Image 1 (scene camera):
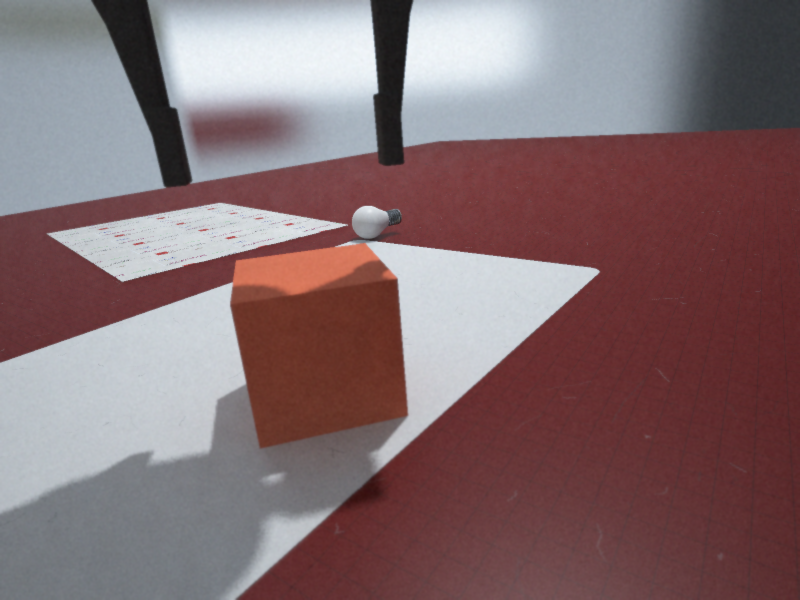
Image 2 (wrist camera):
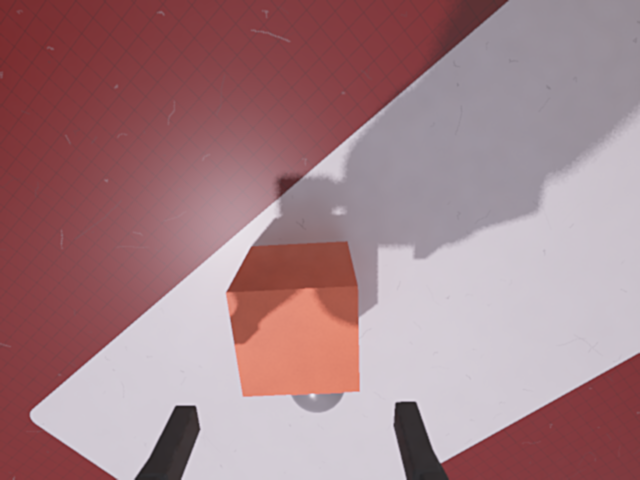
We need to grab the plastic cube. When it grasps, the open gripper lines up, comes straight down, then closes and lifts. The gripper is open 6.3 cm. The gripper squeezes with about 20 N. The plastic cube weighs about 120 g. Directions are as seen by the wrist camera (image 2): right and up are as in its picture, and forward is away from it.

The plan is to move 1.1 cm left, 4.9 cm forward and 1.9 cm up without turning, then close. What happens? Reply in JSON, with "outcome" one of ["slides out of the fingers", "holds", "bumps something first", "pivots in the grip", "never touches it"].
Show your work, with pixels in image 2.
Open fingertips: (213, 322) and (347, 320)
Their height above the table: 3.2 cm
Way in: a finger hits the plastic cube at (359, 336).
Answer: {"outcome": "bumps something first"}

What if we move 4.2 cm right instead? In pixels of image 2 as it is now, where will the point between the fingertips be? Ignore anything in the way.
(425, 415)

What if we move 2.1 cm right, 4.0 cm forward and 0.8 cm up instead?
(349, 349)

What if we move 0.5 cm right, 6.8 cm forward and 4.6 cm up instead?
(314, 261)

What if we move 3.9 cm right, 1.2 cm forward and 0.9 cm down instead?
(406, 423)

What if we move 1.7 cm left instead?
(244, 415)

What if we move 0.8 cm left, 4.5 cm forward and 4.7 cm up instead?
(286, 261)

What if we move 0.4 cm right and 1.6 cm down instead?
(307, 463)
